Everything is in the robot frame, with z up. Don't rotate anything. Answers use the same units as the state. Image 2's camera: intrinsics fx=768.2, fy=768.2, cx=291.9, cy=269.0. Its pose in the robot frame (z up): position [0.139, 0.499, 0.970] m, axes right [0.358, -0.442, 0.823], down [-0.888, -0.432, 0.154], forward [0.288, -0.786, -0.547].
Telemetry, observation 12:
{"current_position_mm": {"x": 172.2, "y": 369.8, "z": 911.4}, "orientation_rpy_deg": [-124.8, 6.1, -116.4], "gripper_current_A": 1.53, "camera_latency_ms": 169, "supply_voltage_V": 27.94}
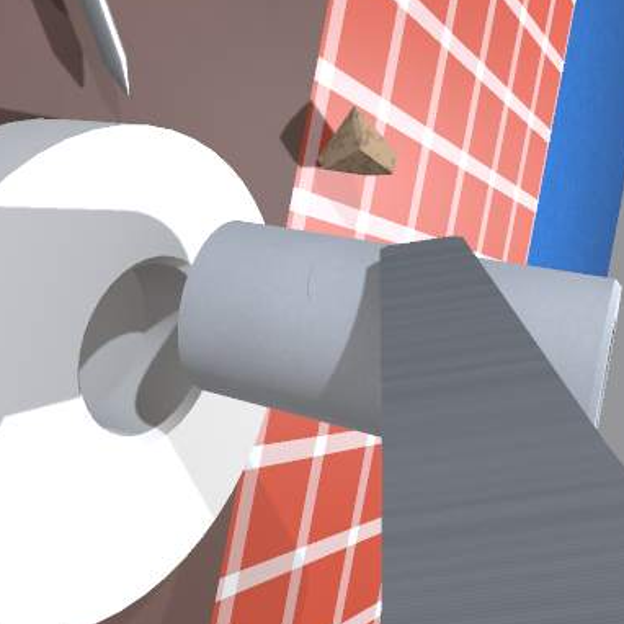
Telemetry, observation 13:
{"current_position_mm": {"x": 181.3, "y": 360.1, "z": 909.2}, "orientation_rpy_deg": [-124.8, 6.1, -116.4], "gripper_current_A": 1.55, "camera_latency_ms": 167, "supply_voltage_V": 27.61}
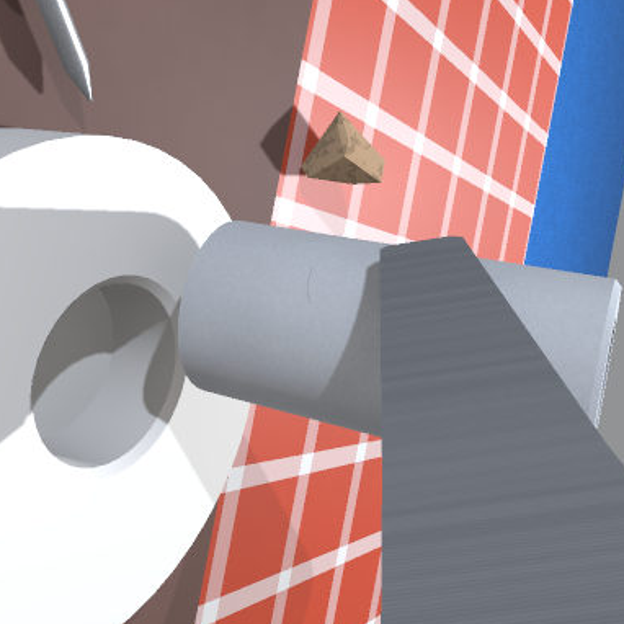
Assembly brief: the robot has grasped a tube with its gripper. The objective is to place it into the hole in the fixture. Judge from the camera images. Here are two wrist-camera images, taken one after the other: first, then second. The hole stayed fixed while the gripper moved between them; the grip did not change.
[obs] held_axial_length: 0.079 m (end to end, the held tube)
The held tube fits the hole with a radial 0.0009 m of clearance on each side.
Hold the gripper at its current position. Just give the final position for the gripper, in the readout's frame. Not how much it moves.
{"x": 181.3, "y": 360.1, "z": 909.2}
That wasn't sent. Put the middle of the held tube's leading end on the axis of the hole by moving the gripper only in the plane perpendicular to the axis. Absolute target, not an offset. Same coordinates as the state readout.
{"x": 157.9, "y": 369.6, "z": 909.2}
